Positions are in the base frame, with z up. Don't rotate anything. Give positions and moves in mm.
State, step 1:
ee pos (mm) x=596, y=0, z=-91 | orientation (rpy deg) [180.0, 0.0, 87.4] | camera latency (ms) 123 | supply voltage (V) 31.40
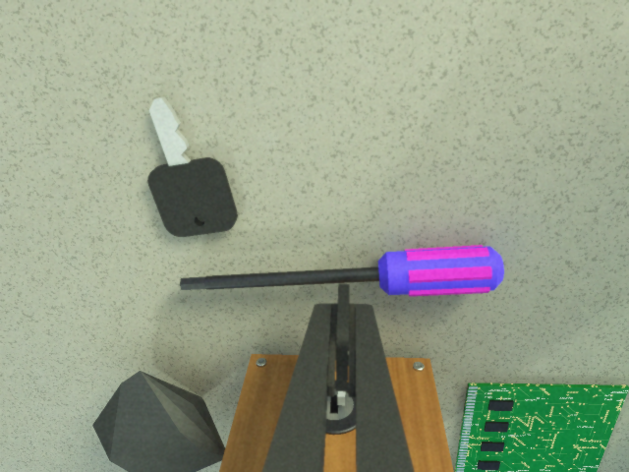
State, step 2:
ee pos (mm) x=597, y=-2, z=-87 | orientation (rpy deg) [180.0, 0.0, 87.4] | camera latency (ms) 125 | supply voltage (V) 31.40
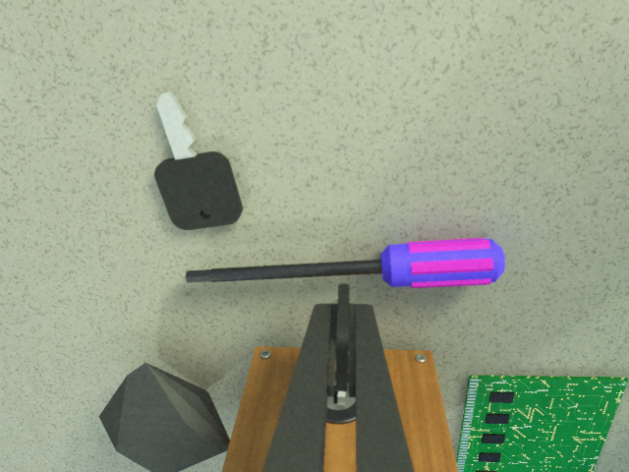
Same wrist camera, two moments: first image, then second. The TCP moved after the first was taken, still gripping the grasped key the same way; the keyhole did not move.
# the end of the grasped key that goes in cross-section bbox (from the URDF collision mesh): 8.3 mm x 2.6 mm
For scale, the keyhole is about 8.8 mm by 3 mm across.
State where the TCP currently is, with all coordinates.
x=597, y=-2, z=-87
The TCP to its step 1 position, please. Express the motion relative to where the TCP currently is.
x=-1, y=2, z=-4
